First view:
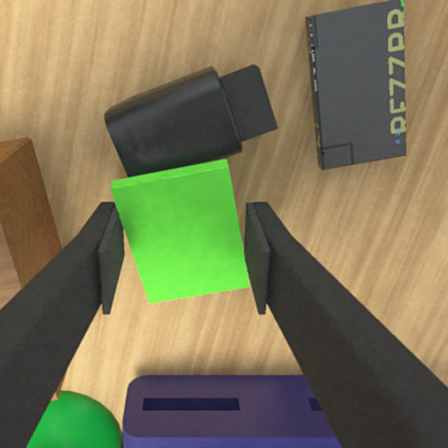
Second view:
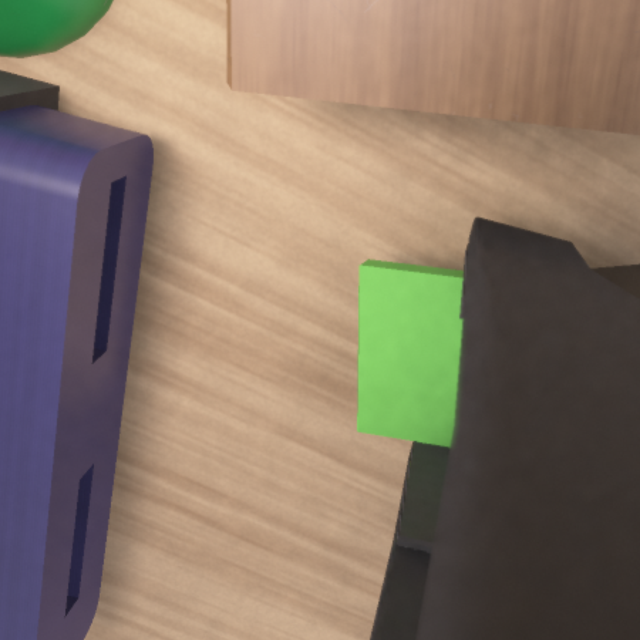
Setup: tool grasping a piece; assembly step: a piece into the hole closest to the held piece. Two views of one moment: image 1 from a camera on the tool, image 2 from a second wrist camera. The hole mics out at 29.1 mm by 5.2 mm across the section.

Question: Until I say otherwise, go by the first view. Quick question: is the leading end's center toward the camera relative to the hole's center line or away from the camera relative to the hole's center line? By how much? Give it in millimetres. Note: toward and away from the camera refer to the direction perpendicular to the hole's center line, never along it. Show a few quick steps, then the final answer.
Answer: The first view: leading end at x=198, y=291, hole at x=191, y=404
The second view: leading end at x=361, y=347, hole at x=108, y=272
Let g be the gap along the axis, d the offset away from the first view's camera, and s the offset to the right in the first view
s ≈ 1.9 mm
In the first view it looks 28.6 mm out along the axis: 0.73 g + 0.68 d - 0.01 s = 28.6
In the second view it looks 37.2 mm out along the axis: 0.94 g + 0.31 d + 0.13 s = 37.2
Solving: g = 39.4 mm, d = -0.2 mm
=> 0.2 mm toward

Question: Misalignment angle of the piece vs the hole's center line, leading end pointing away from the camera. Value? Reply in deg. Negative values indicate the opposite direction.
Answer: 13

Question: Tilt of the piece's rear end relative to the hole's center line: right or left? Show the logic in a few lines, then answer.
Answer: Leading end at x=198, y=291
30 mm back along its center line: x=175, y=200
If it were straight, that would be at x=200, y=186
The difference has a component of 24.0 px left
At about 4.08 px/mm, that's 24.0 / 4.08 = 5.9 mm
Its rear end leans asin(5.9 / 30) = 11° that way, so its leading end points right
=> Left
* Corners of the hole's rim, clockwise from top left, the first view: x=143, y=397, x=238, y=397, x=240, y=410, x=142, y=410
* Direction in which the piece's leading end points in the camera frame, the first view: [0.20, 0.81, 0.54]
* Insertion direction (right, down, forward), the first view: [0.00, 0.93, 0.36]
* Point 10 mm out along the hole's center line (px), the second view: x=175, y=288
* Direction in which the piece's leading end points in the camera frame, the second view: [-0.98, -0.13, 0.18]
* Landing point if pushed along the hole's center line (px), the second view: x=107, y=284
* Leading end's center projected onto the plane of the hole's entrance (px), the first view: x=197, y=404

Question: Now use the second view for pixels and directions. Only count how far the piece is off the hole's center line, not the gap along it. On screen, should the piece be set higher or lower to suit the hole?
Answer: higher
